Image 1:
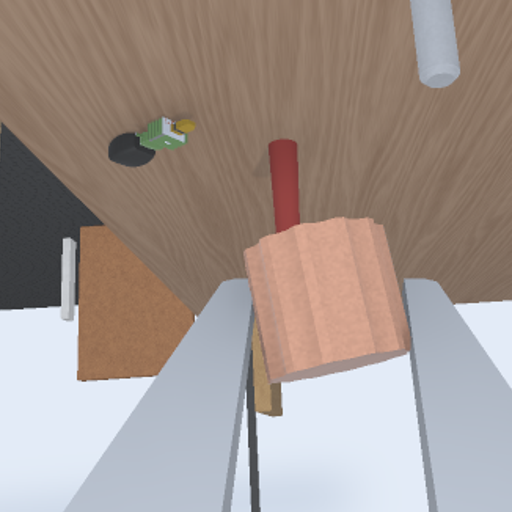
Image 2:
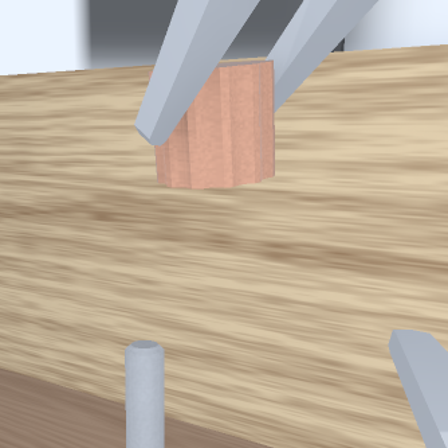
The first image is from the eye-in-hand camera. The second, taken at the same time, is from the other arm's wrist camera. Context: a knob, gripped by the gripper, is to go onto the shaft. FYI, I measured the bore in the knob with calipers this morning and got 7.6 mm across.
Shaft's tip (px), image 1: (440, 80)
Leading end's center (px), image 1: (313, 243)
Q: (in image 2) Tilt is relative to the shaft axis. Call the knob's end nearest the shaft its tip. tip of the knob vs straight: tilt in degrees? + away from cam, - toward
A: +7°
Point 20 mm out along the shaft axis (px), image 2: (143, 236)
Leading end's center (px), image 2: (216, 176)
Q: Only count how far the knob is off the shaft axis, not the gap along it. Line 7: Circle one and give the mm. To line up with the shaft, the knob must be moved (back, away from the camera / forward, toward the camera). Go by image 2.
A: Forward, toward the camera, 21 mm
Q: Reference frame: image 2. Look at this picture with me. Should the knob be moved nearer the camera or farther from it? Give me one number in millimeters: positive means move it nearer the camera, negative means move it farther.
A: +21 mm
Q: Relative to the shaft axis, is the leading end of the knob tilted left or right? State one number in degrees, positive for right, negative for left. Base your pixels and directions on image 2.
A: 4
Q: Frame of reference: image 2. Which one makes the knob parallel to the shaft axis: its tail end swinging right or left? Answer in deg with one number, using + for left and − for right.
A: -4
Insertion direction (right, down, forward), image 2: [0.00, 0.96, 0.28]
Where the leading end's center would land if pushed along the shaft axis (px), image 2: (212, 314)
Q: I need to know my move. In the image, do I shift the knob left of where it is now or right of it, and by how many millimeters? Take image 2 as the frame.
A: Left of it, 14 mm
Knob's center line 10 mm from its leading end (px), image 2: (213, 124)
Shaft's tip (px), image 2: (144, 344)
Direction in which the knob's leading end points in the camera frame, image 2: [0.08, 0.92, 0.39]
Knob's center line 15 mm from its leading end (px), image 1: (332, 331)
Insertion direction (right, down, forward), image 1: [-0.07, -0.97, 0.24]
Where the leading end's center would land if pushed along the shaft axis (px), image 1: (302, 87)
